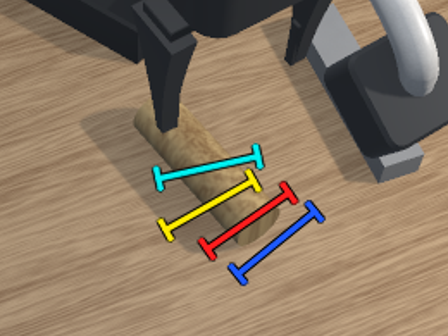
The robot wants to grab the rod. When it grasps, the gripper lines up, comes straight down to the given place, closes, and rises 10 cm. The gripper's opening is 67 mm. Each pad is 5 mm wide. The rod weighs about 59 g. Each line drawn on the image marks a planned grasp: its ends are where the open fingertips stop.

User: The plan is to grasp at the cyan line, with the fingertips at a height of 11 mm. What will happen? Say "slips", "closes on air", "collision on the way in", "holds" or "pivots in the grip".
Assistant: holds
